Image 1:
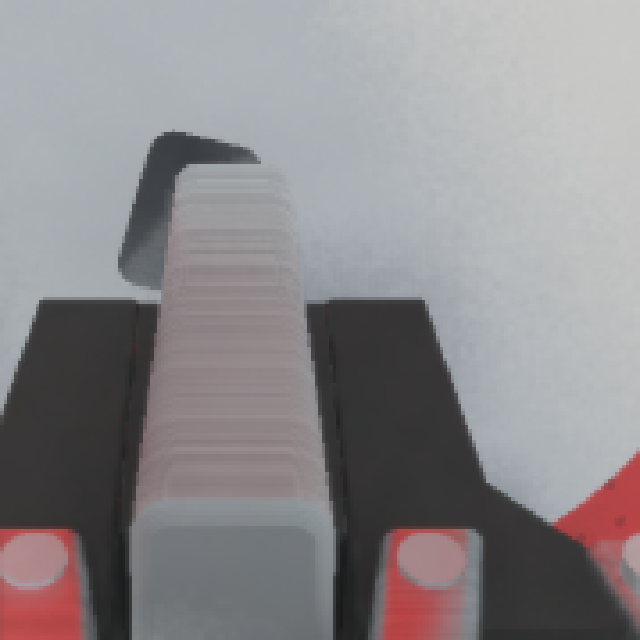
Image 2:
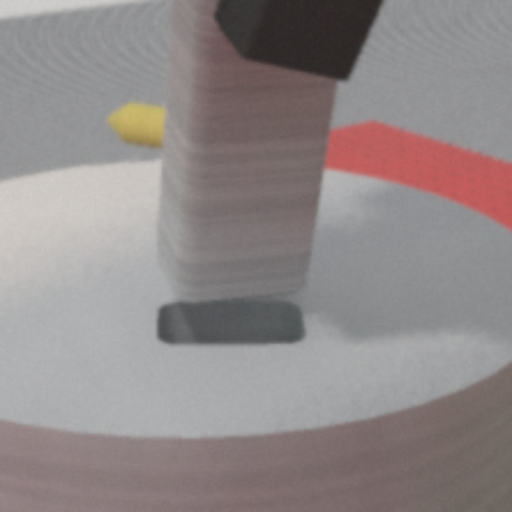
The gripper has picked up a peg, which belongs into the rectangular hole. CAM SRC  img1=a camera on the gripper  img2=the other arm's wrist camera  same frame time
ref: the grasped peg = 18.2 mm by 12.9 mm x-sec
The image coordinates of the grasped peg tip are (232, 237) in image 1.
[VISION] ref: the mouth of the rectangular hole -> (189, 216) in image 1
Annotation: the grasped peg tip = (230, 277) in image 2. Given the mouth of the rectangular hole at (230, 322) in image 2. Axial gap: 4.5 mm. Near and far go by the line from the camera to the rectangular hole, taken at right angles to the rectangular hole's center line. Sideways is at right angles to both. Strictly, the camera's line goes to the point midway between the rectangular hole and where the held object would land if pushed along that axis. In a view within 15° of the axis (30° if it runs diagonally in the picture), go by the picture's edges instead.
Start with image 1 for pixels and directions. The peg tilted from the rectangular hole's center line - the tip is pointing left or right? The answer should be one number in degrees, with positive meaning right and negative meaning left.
11
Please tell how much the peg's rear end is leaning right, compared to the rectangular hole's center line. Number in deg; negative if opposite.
-11
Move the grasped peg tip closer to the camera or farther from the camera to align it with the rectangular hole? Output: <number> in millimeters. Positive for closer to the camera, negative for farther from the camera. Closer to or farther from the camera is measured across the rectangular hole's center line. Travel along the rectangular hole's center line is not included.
3
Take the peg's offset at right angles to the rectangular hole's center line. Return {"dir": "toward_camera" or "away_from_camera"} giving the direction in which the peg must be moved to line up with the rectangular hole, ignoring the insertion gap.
{"dir": "toward_camera"}
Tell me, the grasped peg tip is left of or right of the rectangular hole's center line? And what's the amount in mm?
3 mm right
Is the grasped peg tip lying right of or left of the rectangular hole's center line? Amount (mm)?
3 mm right
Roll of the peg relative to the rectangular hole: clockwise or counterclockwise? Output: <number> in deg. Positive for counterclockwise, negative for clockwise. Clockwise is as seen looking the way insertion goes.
16
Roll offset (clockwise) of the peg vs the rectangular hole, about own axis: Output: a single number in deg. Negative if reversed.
-16
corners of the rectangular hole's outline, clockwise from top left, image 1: (155, 125), (268, 152), (223, 303), (111, 280)
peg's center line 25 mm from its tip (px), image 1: (232, 323)
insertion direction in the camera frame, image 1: [-0.20, -0.25, 0.95]
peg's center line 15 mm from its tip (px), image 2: (241, 175)
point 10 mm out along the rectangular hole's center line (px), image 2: (230, 250)
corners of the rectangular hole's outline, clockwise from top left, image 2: (157, 302), (299, 300), (308, 343), (156, 345)
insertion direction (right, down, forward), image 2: [0.00, 0.88, 0.47]
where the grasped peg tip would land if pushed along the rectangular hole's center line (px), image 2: (230, 308)
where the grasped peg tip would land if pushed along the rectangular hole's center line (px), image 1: (224, 225)
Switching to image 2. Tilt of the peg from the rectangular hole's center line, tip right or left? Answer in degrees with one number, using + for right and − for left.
-5
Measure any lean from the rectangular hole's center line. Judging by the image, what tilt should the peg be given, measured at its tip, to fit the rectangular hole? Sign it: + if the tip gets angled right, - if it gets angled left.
5°
